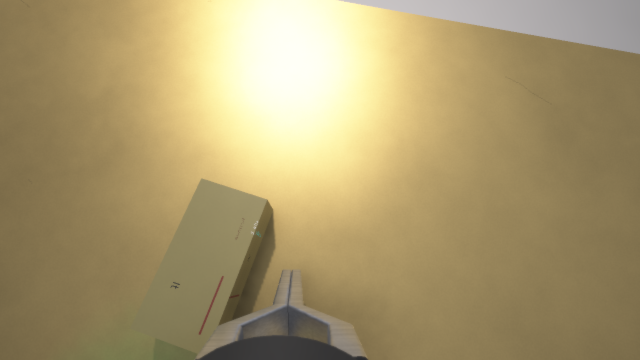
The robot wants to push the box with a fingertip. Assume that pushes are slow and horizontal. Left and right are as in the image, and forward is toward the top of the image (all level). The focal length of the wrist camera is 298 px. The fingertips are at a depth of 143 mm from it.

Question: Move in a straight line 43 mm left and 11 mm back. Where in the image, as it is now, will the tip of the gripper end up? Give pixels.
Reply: (199, 315)

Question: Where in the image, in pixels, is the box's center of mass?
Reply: (211, 260)

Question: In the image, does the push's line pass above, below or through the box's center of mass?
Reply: Below it

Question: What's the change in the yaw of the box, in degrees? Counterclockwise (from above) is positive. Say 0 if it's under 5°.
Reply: -27
